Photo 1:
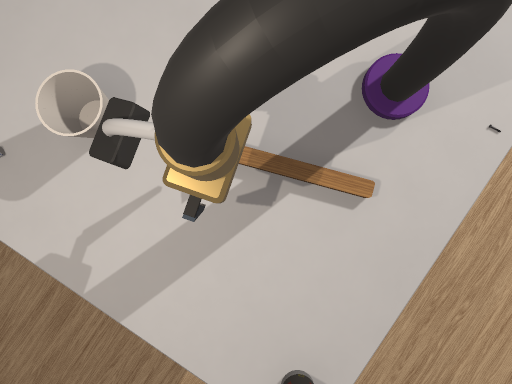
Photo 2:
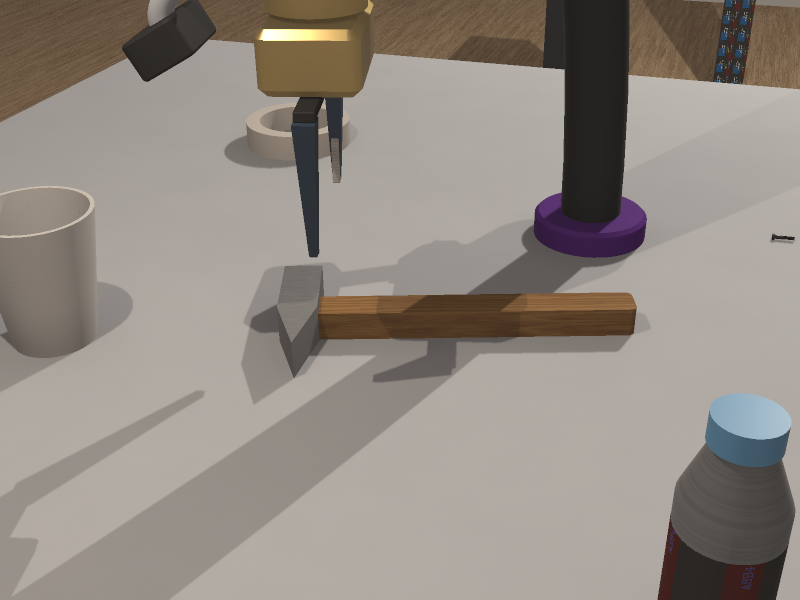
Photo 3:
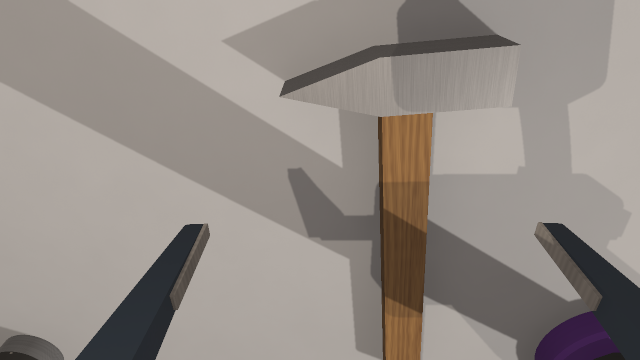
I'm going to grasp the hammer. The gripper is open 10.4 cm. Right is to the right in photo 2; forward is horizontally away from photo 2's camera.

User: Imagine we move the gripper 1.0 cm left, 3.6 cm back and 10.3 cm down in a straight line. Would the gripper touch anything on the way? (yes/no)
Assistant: yes
